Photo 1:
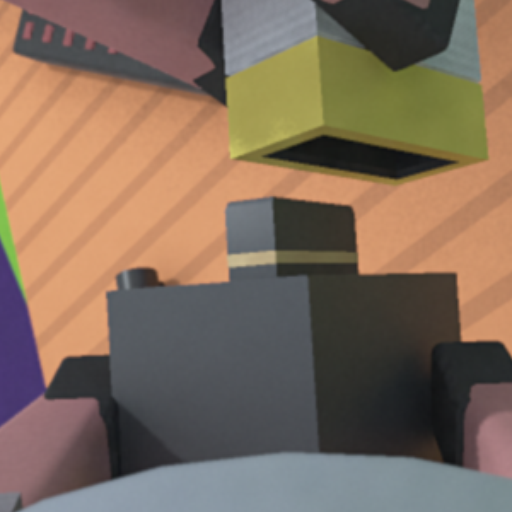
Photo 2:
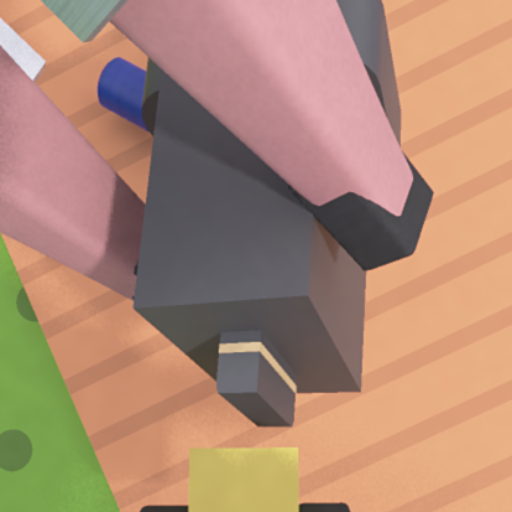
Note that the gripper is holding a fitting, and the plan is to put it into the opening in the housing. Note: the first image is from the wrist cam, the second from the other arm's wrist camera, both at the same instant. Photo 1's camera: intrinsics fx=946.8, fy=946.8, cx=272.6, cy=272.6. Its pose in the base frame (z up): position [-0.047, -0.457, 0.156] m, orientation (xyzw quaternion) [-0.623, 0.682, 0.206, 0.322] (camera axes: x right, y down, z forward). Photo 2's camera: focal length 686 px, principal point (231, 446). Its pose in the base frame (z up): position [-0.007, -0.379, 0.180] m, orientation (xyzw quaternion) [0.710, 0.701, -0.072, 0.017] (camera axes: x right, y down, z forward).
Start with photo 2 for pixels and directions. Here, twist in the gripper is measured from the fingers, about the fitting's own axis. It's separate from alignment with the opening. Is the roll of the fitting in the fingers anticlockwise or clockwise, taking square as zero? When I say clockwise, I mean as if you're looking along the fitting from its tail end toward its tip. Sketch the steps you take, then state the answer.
Across its tip, its midline runs from (239, 411) to (275, 411)
Square in the fingers, that would run from (245, 414) to (270, 408)
So it's rolled about 31° anticlockwise
Answer: anticlockwise
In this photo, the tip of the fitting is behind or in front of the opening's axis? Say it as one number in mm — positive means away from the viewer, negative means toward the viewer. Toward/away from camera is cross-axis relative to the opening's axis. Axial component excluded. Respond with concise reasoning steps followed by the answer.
Photo 2: tip at (257, 411), opening at (246, 460)
Photo 1: tip at (293, 203), opening at (364, 159)
Let g be the gap along the axis, d the offset away from photo 2's camera, and s the offset to the right in photo 2
s ≈ 1.7 mm
In photo 2 it looks 7.1 mm out along the axis: 0.99 g - 0.12 d = 7.1
In photo 1 it looks -8.2 mm across the axis (right is positive): 0.68 d - 0.73 s = -8.2
Solving: g = 5.9 mm, d = -10.2 mm
Answer: -10.2
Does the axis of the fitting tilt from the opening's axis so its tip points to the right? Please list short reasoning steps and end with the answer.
Tip at (257, 411)
30 mm back along its center line: (271, 224)
If it were straight, that would be at (256, 216)
The difference has a component of 15.7 px to the right
At about 6.54 px/mm, that's 15.7 / 6.54 = 2.4 mm
Its tail end leans asin(2.4 / 30) = 5° that way, so its tip points to the left
Answer: no
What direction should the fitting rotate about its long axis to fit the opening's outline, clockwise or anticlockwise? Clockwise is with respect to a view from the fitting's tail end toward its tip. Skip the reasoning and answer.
anticlockwise
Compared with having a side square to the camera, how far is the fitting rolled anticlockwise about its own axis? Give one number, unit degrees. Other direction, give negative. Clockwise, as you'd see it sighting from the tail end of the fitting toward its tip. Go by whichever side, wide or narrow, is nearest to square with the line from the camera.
-19
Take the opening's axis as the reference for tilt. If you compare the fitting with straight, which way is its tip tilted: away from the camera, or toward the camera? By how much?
Toward the camera, 4 degrees
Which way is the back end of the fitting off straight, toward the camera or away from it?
Away from the camera, by 4°.
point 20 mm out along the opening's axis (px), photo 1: (376, 328)
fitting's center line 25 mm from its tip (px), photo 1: (308, 429)
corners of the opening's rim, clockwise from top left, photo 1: (271, 156), (323, 137), (450, 162), (397, 177)
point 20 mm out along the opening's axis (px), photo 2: (246, 338)
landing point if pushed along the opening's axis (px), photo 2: (257, 451)
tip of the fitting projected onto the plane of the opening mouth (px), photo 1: (290, 152)
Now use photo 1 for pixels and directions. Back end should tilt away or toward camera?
toward
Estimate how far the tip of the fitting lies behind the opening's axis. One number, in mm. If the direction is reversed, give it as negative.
-5.9
